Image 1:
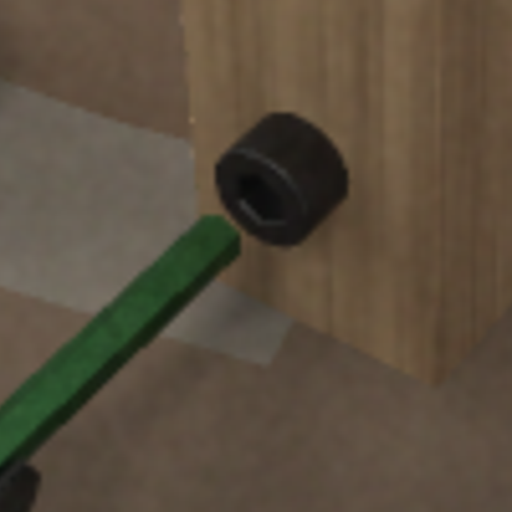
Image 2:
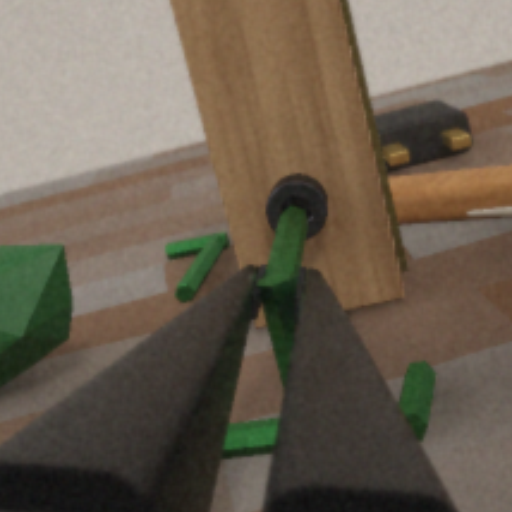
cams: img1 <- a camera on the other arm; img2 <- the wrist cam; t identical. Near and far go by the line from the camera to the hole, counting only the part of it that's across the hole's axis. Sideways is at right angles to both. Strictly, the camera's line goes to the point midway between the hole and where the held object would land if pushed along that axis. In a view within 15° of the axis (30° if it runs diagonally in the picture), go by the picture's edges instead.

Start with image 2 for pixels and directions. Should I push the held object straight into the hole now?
Yes. It's lined up and straight, so slide it straight in.
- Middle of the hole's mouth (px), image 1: (259, 200)
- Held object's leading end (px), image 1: (223, 233)
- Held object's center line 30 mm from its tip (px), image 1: (41, 406)
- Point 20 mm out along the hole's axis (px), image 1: (145, 309)
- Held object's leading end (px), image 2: (294, 218)
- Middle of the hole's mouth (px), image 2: (296, 211)
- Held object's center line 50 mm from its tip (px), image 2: (276, 302)
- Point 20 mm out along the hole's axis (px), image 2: (291, 238)
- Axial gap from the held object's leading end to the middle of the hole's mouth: 7 mm
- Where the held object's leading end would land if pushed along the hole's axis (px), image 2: (296, 210)
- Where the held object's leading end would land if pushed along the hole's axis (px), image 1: (259, 198)
